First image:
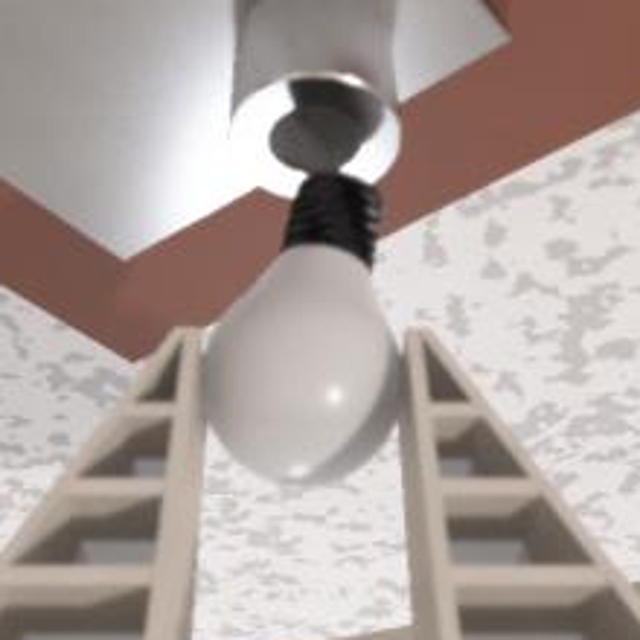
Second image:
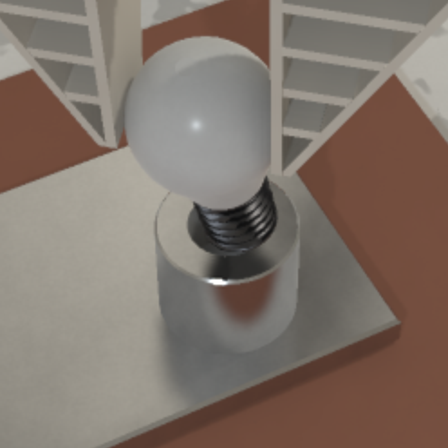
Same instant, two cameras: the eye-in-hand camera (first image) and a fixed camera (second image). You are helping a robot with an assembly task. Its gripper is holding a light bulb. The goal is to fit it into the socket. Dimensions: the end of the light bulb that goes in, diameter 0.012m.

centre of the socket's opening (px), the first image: (314, 141)
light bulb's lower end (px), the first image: (339, 196)
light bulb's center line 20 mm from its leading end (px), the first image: (311, 331)
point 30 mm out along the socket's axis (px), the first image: (317, 332)
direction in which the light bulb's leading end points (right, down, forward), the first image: [0.19, -0.74, 0.65]
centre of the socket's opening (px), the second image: (227, 224)
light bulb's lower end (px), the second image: (241, 222)
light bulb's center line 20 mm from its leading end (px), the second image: (213, 143)
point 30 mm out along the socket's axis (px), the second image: (225, 93)
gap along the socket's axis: 6.1 mm
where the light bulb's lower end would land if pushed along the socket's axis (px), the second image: (241, 247)
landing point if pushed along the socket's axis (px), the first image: (337, 162)
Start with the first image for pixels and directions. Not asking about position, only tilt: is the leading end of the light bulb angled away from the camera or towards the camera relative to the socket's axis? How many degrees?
6° towards
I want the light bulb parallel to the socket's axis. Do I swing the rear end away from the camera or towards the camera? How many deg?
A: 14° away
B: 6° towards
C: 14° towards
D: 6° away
B
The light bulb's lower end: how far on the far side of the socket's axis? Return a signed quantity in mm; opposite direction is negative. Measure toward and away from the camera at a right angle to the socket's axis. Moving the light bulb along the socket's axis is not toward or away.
4.2
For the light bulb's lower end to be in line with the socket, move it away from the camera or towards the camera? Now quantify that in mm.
4.2 mm towards
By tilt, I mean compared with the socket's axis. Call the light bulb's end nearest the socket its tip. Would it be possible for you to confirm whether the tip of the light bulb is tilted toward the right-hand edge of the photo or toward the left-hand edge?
It is tilted toward the right-hand edge.
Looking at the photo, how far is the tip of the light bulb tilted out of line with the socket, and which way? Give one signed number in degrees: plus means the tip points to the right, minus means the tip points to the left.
11°
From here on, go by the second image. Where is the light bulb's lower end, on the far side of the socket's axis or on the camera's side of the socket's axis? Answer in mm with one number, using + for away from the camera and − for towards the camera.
-4.6
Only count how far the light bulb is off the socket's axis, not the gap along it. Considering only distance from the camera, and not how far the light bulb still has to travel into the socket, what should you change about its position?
Move it farther from the camera
